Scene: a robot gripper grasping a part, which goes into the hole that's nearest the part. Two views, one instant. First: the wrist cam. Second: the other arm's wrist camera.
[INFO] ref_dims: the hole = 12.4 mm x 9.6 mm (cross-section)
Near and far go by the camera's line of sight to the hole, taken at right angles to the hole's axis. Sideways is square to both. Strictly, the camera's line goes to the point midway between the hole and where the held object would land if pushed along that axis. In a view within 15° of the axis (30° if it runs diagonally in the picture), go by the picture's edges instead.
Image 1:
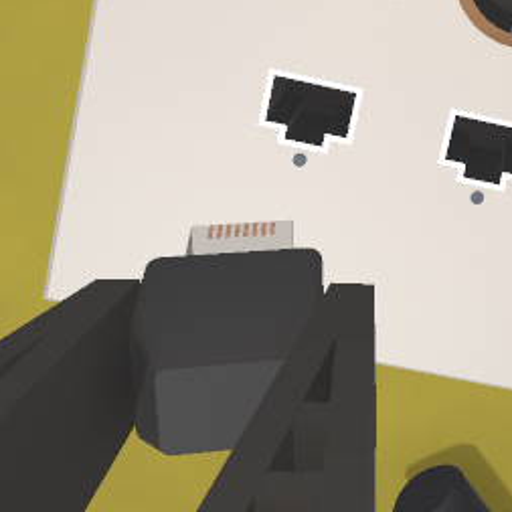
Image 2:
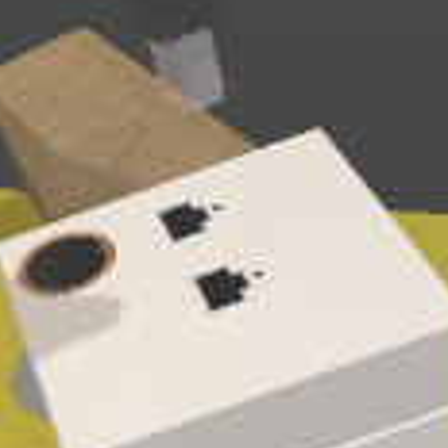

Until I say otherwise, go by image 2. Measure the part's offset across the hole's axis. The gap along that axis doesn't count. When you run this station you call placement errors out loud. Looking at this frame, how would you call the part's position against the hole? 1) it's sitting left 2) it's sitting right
2
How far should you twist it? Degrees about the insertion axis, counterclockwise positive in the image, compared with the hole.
-13
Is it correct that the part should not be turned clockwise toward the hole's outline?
No
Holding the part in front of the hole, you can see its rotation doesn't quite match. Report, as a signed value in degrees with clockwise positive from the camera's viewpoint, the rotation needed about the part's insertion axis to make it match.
+13 degrees
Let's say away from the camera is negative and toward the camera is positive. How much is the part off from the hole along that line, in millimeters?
-0.7 mm
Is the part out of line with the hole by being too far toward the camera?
No
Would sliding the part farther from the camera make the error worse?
Yes
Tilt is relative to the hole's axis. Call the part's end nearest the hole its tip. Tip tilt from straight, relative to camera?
9° toward the camera.
